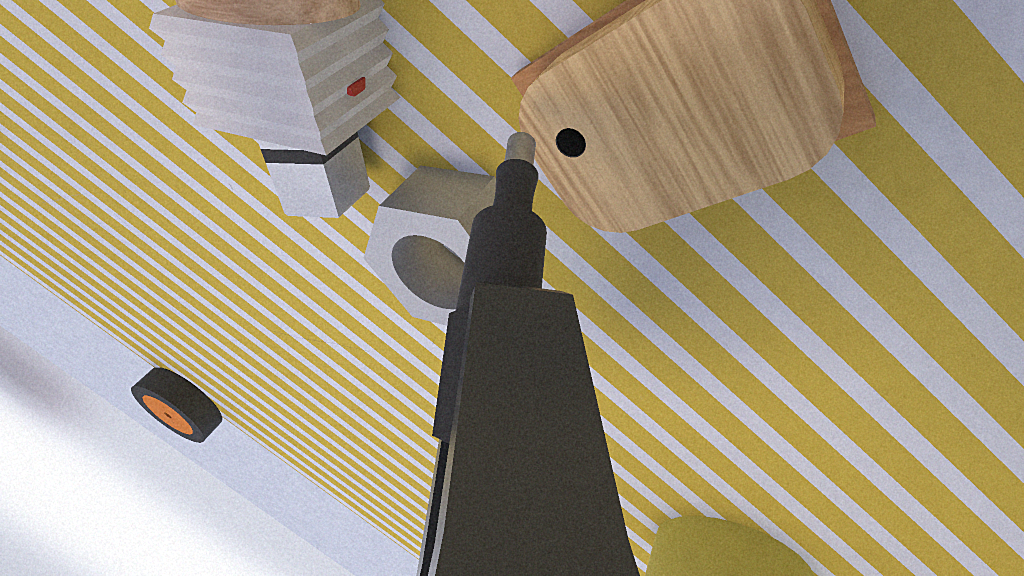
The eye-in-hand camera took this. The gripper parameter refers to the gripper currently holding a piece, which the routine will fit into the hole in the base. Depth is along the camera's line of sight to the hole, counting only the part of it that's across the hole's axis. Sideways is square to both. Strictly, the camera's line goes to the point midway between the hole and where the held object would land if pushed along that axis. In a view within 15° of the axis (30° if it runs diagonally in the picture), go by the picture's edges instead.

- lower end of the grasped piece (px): [521, 142]
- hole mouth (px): [570, 143]
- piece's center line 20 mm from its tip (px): [510, 225]
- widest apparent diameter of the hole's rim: 30 px
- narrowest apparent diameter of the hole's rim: 26 px
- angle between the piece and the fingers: 6°
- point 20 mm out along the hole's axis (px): [532, 197]
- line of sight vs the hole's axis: 34°
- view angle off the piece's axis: 41°
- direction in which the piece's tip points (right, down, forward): [0.10, -0.81, 0.57]
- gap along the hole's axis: 11 mm
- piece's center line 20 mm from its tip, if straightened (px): [472, 201]
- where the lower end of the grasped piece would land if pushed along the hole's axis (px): [544, 115]
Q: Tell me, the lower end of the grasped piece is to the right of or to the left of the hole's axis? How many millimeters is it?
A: 7 mm left
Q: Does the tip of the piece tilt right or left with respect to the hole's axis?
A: left
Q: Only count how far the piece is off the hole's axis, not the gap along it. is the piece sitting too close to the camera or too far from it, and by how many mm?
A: too close to the camera, 1 mm
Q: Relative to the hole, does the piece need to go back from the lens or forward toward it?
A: Back from the lens, 1 mm.
